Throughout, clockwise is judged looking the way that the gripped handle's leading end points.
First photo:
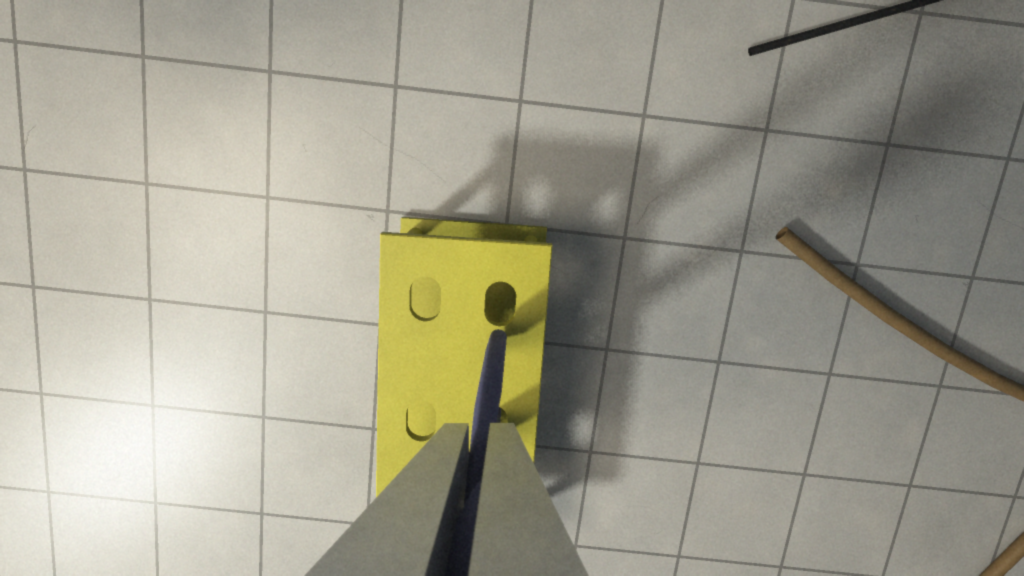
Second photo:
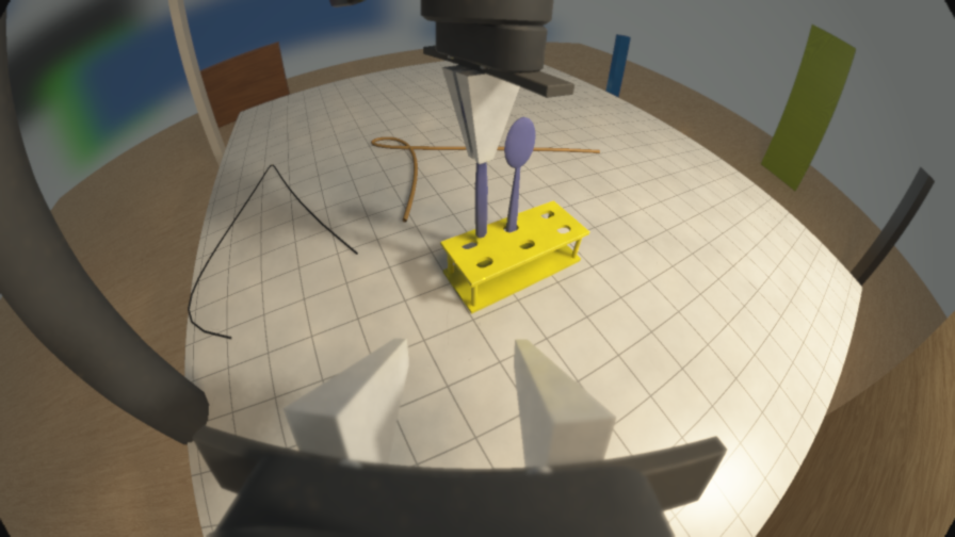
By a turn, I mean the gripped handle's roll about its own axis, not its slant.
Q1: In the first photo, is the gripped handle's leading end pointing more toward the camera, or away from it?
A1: Away
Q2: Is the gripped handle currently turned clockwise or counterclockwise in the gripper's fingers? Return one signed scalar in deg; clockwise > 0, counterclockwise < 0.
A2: 17
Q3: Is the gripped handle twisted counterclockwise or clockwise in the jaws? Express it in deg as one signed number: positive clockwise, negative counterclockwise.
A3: 17
